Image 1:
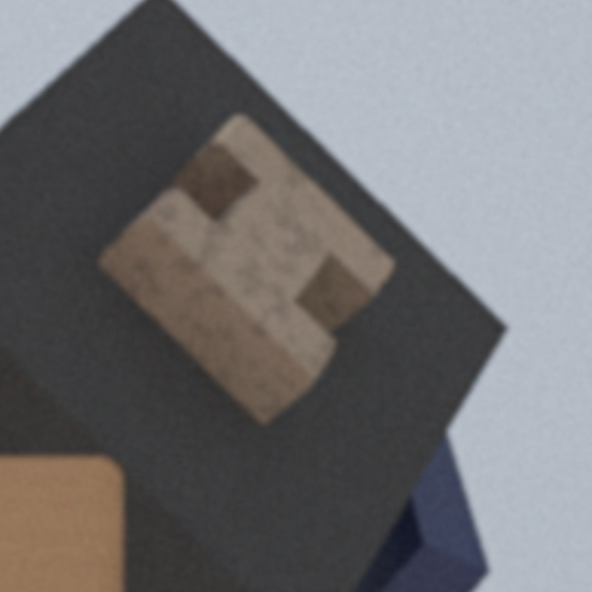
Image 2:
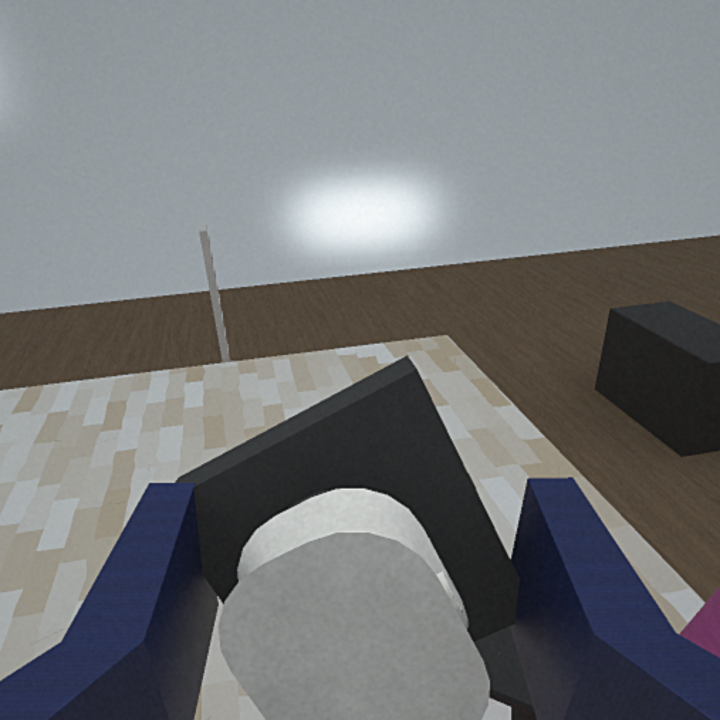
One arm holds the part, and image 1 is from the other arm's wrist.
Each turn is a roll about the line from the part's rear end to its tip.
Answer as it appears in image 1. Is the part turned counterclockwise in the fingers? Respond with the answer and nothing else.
no

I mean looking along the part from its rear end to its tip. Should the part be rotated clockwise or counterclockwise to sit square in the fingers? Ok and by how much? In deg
clockwise, 27 degrees

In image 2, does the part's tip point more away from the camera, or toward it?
away

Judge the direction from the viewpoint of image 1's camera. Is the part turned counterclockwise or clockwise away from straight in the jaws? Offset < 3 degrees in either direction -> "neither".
clockwise
